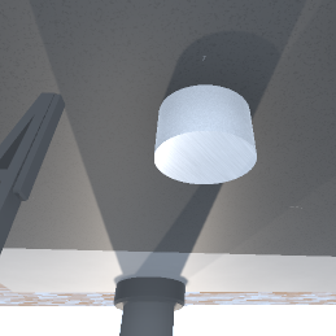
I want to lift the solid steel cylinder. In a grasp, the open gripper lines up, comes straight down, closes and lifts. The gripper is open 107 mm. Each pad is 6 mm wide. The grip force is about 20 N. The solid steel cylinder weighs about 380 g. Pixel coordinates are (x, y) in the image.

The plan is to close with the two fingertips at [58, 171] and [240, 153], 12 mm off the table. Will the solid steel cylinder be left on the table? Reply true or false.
true
